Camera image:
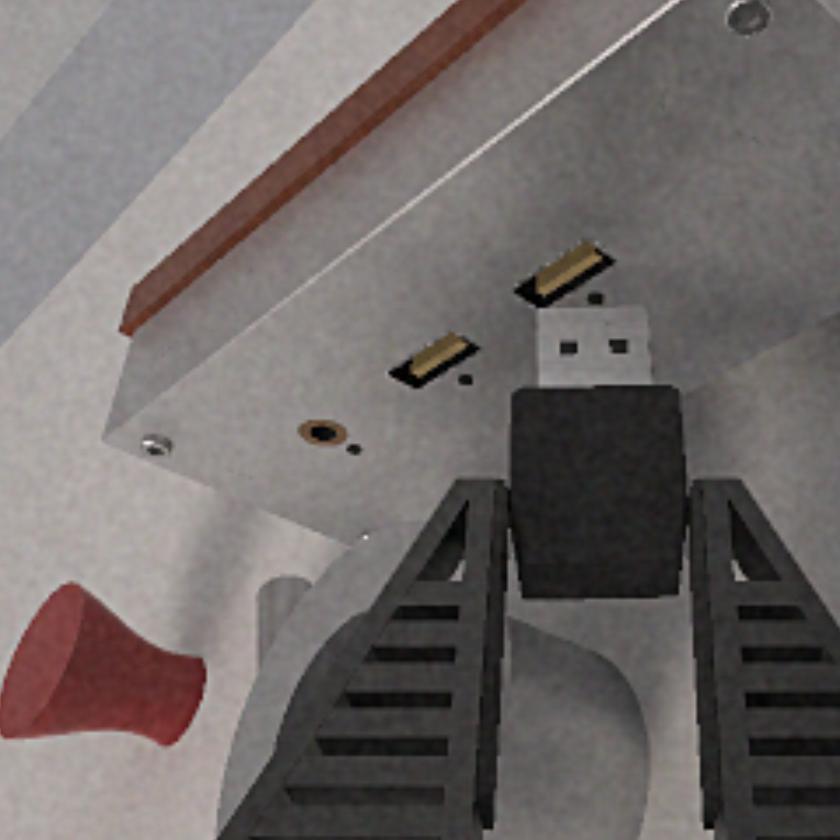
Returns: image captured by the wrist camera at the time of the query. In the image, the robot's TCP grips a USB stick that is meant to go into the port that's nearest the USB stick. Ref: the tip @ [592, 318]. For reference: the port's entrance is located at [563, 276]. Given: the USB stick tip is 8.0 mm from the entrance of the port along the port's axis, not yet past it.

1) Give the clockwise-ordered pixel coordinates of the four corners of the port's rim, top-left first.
[510, 291], [586, 240], [617, 261], [541, 310]
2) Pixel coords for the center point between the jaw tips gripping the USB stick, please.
[598, 499]
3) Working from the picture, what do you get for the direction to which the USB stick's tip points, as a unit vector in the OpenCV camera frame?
[-0.03, -0.76, 0.65]
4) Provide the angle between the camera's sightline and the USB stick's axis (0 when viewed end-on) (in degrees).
51 degrees
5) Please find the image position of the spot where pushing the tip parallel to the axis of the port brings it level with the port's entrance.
[592, 264]
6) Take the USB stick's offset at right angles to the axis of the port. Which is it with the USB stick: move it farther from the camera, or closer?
Move it farther from the camera, 2.2 mm.
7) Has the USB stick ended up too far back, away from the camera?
No
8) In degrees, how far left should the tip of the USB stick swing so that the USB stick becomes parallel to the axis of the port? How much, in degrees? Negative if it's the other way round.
-1
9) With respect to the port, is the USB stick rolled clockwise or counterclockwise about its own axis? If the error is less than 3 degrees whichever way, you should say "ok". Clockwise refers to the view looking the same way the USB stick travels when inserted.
clockwise
